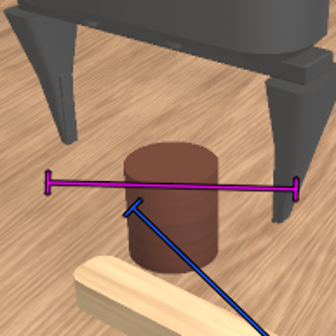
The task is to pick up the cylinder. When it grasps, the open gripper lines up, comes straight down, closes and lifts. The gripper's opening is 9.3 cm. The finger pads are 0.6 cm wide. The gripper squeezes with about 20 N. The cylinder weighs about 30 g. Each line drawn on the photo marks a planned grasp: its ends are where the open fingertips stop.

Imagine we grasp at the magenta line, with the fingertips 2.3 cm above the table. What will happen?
It's held firmly, and lifts cleanly.
